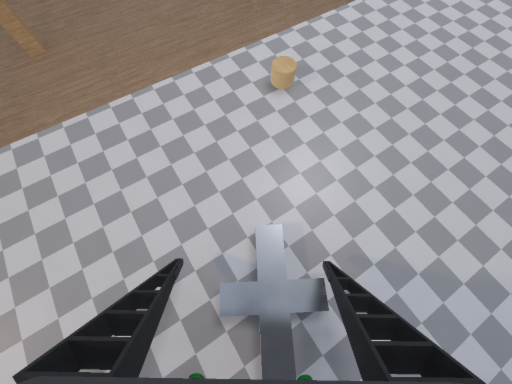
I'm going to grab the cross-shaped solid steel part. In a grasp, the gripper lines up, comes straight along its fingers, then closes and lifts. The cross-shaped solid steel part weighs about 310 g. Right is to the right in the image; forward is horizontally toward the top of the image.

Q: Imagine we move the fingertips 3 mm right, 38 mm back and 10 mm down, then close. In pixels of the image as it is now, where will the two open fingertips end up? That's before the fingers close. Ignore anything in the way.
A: [184, 322] and [328, 324]

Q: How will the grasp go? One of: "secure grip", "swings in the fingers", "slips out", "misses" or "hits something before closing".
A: secure grip
